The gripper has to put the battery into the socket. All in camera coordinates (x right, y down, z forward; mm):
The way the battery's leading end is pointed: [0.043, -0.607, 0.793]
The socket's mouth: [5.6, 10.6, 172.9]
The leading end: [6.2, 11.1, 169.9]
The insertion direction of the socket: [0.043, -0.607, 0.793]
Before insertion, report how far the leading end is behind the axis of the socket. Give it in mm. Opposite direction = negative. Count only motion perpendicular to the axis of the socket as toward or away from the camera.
-1

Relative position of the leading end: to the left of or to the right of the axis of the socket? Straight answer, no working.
right

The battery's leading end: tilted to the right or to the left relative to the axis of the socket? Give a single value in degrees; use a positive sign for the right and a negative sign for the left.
0
